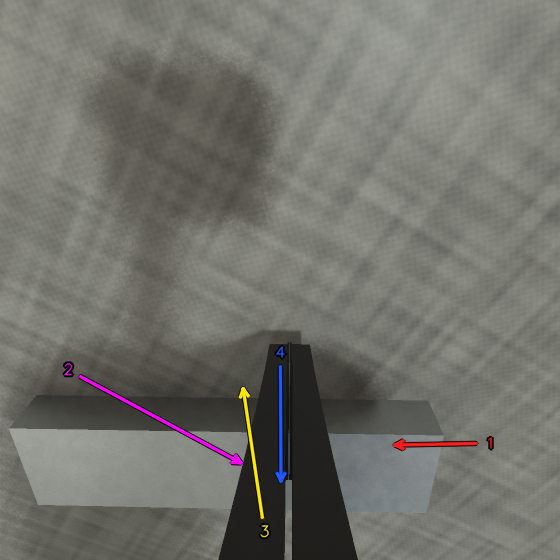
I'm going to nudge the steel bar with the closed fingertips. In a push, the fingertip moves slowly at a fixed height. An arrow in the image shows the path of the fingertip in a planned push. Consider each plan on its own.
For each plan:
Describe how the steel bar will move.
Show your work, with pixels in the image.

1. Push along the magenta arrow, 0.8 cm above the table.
Center of mass: [230, 453]
Path: [80, 376] to [240, 462]
Looking along the push, its line passes 0.1 cm right of the center of mass.
The fingertip meets that side 53° from head-on, so it slides along it, and the force ends up right of the center of mass.
That turns it counterclockwise.
Answer: It slides, and turns counterclockwise by about 10° (seen from above).

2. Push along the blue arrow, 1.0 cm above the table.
Center of mass: [230, 453]
Path: [280, 366] to [281, 481]
Looking along the push, its line passes 1.8 cm left of the center of mass.
Pushing on the left turns it clockwise.
Answer: It slides, and turns clockwise by about 25° (seen from above).
